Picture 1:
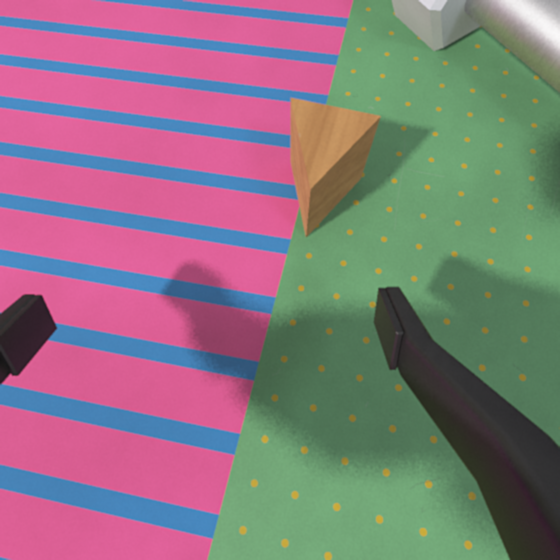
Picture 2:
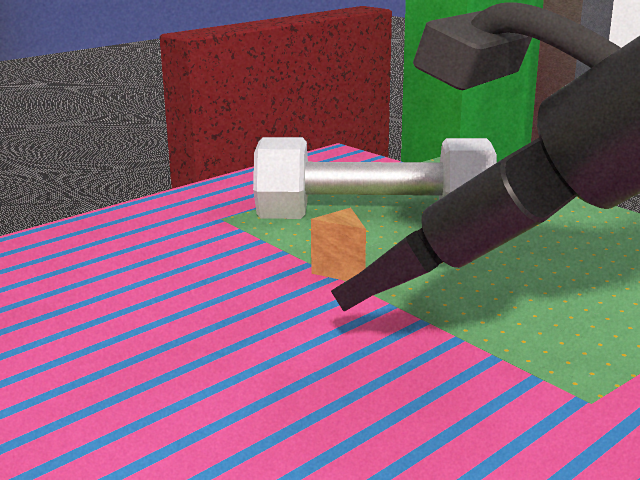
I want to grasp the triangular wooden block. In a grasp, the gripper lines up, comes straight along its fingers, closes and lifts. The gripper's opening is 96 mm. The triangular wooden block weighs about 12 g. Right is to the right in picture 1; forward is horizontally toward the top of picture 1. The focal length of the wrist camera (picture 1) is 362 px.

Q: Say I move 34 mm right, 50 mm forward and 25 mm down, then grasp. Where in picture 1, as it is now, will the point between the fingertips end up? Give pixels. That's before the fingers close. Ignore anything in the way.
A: (316, 200)

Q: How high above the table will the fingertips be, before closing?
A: 10 mm

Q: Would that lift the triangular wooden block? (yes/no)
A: yes
